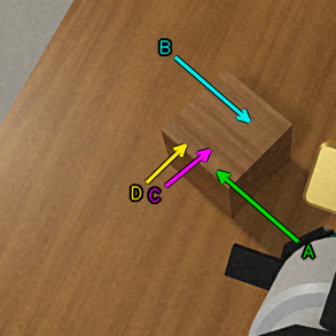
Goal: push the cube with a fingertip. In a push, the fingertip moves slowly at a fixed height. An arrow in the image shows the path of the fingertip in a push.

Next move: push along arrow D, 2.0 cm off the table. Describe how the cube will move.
It slides, and turns clockwise by about 20° (seen from above).
